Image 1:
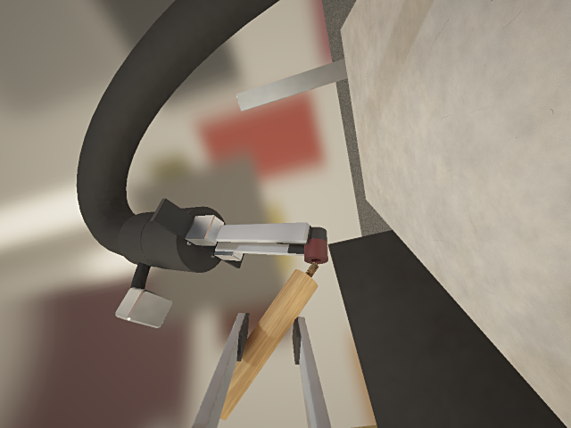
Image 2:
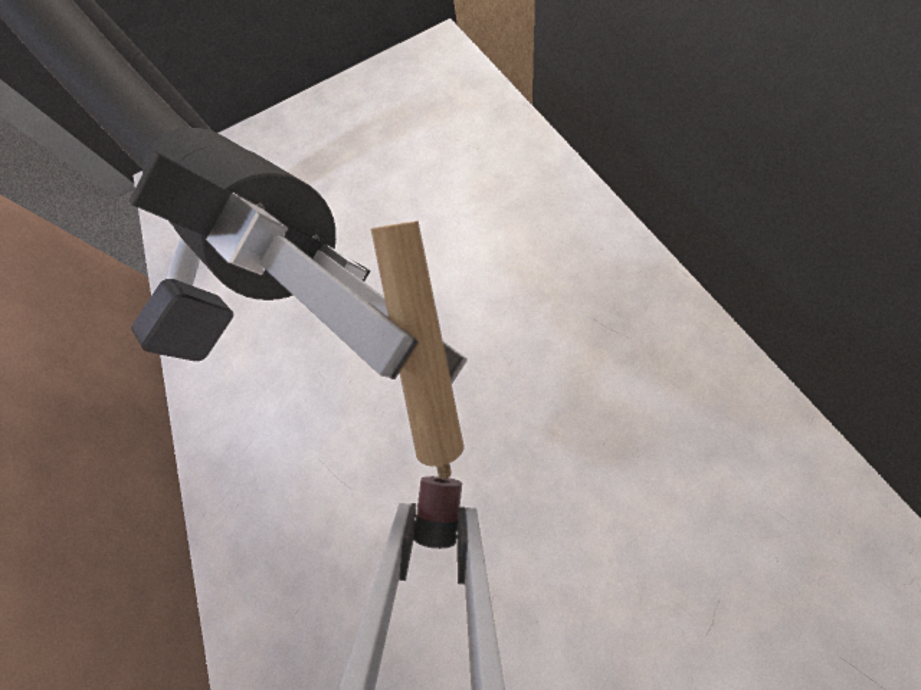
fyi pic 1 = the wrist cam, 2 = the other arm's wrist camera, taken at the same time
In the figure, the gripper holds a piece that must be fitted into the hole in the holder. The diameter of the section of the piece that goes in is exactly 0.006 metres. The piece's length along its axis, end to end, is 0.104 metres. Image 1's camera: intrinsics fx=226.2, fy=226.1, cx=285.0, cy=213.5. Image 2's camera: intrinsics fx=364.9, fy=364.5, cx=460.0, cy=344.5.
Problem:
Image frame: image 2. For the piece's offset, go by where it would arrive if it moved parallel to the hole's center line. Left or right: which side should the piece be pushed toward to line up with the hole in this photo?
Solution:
left
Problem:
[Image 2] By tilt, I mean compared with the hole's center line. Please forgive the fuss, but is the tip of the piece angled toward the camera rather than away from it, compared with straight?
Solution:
No
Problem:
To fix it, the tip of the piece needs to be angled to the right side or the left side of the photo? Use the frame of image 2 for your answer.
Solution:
It needs to be angled to the left side.
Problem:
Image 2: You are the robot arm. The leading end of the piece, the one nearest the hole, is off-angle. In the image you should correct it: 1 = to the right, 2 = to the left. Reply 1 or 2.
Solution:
2
